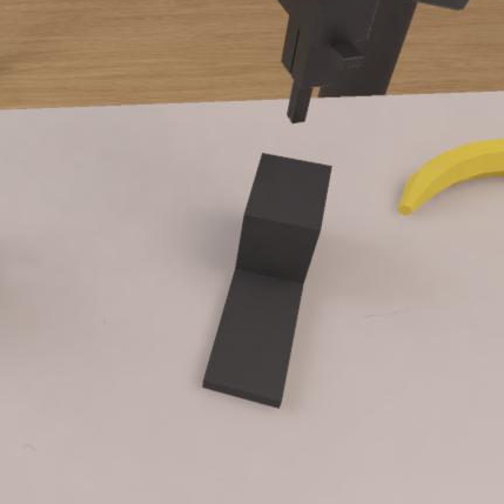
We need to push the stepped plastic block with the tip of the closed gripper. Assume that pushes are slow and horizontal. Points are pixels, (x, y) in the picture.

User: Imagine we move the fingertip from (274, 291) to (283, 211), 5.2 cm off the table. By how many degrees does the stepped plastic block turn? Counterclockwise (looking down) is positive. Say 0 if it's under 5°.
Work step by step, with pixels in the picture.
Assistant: In the picture, it goes mostly up.
The center of mass is at (277, 242). Projected to the push's height, it's at (282, 218).
The push's line passes through the center of mass.
Pushing up, through the center of mass, slides it with almost no turn.
Answer: 0
